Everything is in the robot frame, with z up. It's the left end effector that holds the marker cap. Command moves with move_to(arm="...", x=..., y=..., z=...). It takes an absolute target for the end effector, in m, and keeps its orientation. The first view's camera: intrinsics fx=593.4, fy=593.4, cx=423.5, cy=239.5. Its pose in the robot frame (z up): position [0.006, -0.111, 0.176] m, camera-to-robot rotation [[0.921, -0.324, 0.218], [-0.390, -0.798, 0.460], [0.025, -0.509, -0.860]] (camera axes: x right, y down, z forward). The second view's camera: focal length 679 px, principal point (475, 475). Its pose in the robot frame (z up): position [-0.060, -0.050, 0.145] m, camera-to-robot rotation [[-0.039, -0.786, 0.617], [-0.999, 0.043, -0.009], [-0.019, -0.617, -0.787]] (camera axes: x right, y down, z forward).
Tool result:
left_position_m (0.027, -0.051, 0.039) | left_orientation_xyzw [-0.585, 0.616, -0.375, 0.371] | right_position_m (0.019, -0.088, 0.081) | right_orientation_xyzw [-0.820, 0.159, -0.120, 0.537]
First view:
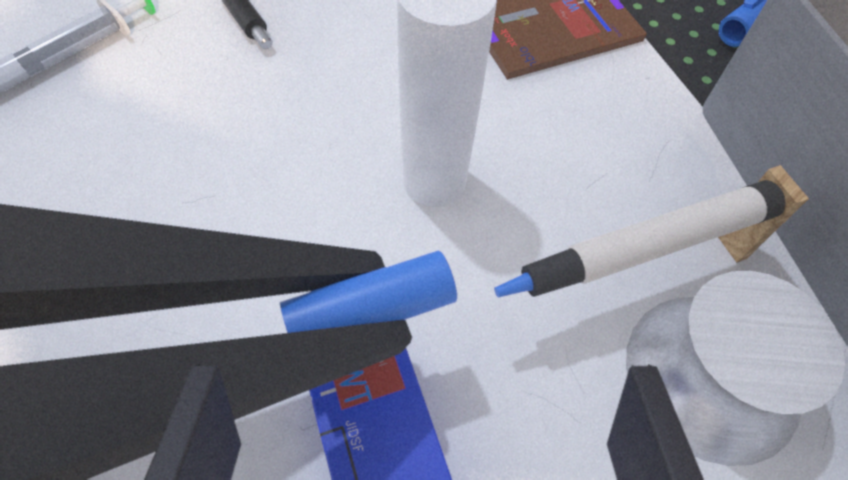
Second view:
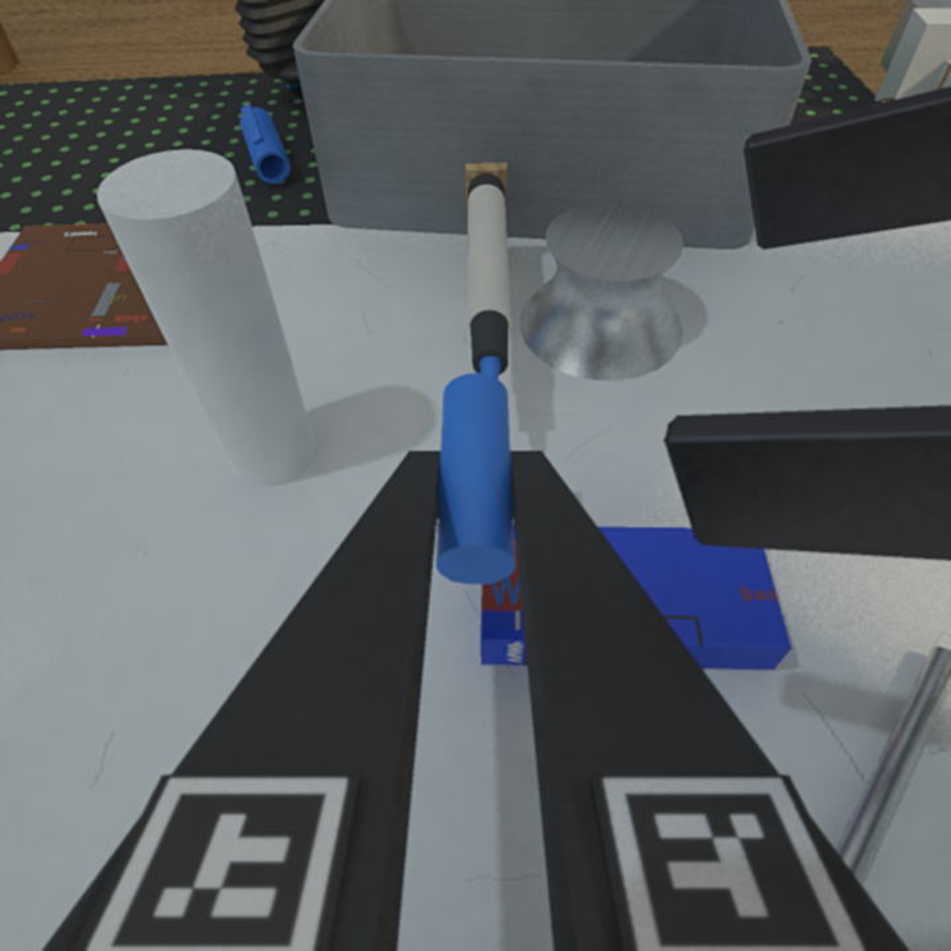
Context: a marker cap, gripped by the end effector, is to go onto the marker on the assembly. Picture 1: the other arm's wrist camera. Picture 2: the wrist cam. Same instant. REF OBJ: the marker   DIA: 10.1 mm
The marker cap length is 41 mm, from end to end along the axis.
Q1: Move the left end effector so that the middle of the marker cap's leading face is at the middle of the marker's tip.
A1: move_to(arm="left", x=0.041, y=-0.055, z=0.026)
